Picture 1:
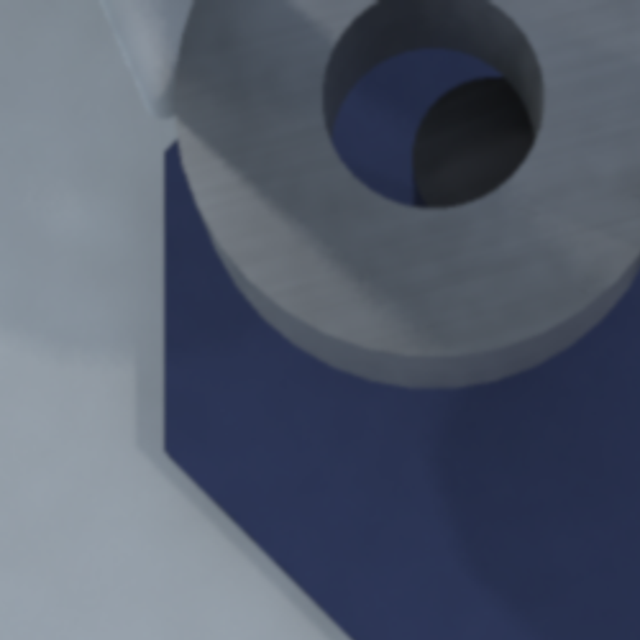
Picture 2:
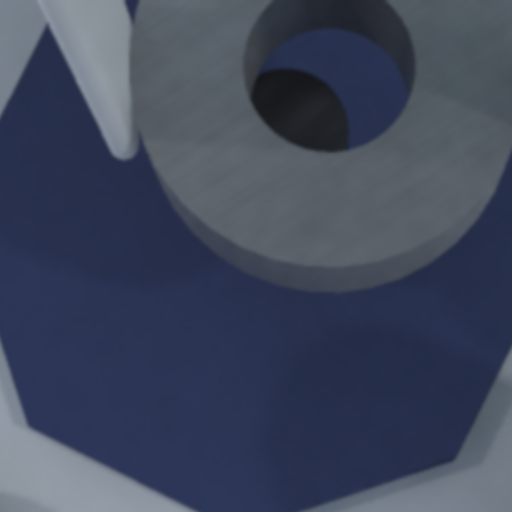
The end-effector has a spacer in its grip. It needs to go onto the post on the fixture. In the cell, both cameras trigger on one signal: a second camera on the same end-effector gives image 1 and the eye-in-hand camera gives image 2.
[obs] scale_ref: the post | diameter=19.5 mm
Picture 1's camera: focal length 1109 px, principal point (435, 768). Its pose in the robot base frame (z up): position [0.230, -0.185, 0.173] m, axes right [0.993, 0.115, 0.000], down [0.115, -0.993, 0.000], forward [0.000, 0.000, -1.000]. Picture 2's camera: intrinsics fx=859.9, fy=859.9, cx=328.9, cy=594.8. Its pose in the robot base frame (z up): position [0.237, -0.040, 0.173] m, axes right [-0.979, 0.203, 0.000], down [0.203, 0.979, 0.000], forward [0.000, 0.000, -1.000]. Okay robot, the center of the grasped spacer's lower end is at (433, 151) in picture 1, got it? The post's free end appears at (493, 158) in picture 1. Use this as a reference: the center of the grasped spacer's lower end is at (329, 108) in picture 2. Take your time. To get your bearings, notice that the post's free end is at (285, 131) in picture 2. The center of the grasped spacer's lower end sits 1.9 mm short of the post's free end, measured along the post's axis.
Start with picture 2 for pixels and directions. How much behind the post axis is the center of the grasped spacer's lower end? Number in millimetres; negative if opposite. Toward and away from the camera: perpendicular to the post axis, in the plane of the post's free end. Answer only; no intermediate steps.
2.2
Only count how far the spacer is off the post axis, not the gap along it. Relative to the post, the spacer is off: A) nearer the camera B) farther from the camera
B
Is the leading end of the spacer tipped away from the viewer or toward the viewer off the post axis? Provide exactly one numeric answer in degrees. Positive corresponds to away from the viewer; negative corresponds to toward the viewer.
0
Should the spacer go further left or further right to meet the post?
left
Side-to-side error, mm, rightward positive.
6.9 mm
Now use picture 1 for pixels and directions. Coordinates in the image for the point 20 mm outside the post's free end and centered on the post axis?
(503, 50)
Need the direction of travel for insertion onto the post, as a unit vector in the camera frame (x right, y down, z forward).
[0.00, 0.00, 1.00]
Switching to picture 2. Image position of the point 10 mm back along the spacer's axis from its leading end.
(329, 68)
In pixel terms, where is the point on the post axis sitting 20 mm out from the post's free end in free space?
(277, 49)
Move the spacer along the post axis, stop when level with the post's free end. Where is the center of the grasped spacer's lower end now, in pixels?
(329, 115)
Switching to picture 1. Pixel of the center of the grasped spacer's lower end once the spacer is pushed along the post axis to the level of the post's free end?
(433, 160)
